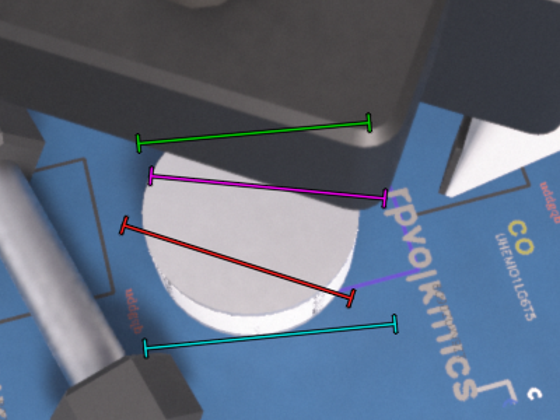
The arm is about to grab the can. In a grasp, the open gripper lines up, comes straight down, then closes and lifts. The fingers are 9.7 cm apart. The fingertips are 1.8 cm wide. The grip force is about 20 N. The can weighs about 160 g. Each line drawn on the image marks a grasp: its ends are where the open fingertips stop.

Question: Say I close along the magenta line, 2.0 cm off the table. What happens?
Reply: It's held firmly, and lifts cleanly.
